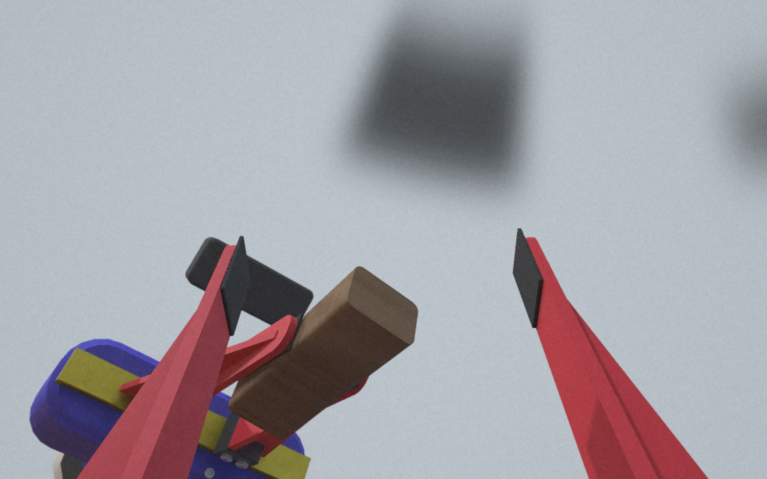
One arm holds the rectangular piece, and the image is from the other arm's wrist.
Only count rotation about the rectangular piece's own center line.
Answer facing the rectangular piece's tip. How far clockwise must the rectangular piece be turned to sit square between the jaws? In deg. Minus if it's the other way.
-4.3

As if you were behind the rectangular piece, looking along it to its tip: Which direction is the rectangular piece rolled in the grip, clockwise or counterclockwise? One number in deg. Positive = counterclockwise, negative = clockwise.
4.3
